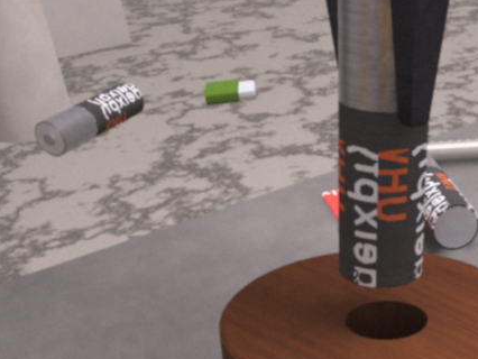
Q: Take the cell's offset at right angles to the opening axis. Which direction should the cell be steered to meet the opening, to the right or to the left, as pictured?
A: It should be steered to the right.
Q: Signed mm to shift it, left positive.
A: -1.4 mm
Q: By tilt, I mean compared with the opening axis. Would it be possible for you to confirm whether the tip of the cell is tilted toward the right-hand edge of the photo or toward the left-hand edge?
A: It is tilted toward the left-hand edge.
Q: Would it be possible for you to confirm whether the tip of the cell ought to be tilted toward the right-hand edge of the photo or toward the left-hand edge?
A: It ought to be tilted toward the right-hand edge.
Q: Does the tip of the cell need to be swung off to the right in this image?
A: Yes.
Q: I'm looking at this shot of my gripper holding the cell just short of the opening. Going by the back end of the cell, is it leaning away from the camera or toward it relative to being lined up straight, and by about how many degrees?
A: Toward the camera, 2°
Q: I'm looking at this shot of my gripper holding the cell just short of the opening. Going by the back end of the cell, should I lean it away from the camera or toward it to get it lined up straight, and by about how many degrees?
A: Away from the camera, 2°
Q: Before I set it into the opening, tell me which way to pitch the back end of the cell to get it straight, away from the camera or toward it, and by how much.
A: Away from the camera by 2°
